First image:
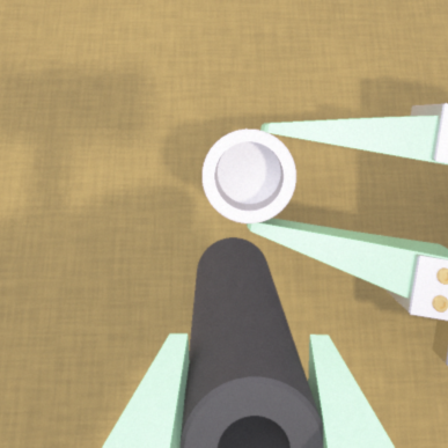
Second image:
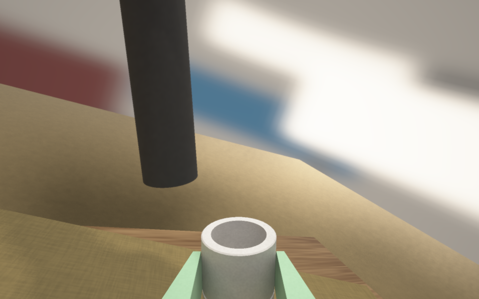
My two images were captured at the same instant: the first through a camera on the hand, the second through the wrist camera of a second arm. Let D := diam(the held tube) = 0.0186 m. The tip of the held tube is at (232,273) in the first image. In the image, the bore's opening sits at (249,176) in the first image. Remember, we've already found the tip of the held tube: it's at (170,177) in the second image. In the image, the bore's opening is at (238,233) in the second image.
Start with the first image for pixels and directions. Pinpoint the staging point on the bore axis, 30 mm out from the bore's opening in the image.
(249,184)
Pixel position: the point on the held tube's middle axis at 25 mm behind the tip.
(236,303)
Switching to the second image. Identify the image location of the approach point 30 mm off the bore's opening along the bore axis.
(239,153)
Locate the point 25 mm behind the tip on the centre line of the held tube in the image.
(163,105)
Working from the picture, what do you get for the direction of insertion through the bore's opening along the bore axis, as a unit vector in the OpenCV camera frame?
[-0.01, 0.98, 0.21]
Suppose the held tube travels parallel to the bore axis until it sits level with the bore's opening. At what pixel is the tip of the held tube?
(173,232)
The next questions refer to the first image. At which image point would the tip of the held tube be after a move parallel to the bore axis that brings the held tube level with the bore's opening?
(234,257)
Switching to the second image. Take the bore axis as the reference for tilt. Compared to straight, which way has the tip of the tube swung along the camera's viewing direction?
Away from the camera
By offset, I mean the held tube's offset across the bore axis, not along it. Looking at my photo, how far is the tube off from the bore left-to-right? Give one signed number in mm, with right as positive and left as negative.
-23.6 mm
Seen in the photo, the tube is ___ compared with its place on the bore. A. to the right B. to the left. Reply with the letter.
B
